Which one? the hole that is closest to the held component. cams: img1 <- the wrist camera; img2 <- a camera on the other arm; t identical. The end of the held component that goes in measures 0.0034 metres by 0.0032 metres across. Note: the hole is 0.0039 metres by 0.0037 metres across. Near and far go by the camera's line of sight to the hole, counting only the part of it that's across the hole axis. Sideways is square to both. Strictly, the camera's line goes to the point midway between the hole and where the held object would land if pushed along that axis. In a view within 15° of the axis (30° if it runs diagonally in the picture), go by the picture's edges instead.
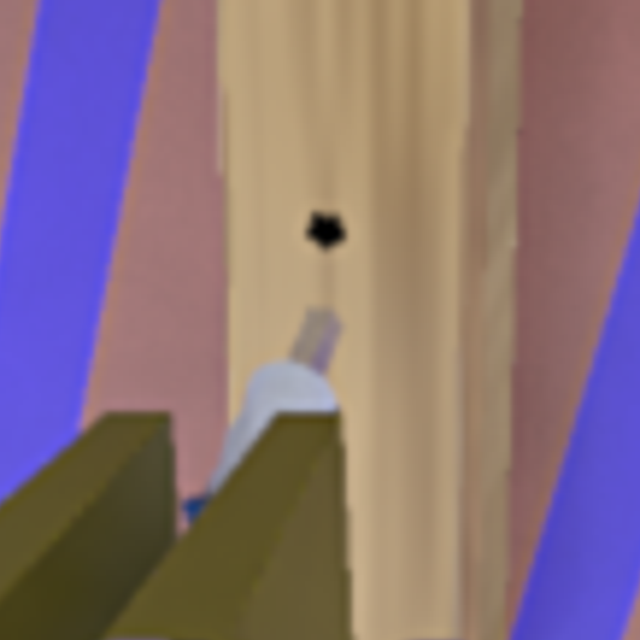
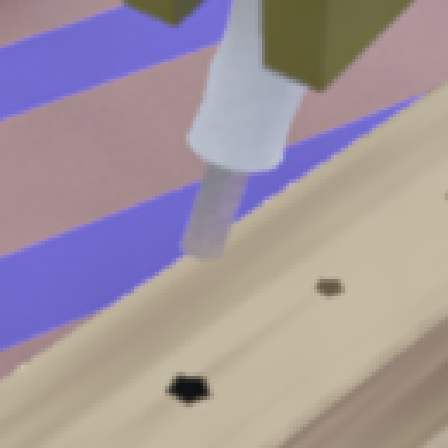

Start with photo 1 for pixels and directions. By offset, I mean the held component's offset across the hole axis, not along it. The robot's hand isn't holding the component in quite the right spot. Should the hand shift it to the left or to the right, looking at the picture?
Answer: It should shift it to the left.

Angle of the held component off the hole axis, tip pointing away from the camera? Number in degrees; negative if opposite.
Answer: -16.0

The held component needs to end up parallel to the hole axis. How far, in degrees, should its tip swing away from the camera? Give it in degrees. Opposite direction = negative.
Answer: +16.0

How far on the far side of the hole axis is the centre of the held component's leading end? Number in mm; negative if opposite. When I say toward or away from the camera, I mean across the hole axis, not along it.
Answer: +2
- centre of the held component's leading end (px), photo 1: (323, 319)
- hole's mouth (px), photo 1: (326, 230)
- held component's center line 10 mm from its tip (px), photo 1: (291, 401)
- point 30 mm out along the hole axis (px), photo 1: (249, 388)
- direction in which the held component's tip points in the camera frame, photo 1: [0.08, -0.61, 0.79]
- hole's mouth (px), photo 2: (189, 388)
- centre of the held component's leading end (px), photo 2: (199, 250)
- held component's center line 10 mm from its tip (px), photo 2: (235, 143)
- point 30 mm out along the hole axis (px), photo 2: (207, 91)
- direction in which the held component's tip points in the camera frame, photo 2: [-0.19, 0.83, 0.52]
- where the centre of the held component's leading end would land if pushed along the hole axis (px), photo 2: (193, 360)
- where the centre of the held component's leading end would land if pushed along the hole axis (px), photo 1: (349, 260)

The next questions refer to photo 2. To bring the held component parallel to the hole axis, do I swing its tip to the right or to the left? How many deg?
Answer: 13.1° right

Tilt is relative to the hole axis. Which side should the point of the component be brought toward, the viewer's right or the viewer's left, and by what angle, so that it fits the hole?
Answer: The viewer's right, 13.1°

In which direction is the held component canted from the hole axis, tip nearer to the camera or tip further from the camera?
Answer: nearer

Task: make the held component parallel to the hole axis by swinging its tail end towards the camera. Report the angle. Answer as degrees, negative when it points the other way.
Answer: +9.6

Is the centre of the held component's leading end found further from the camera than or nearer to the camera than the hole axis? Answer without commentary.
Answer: further
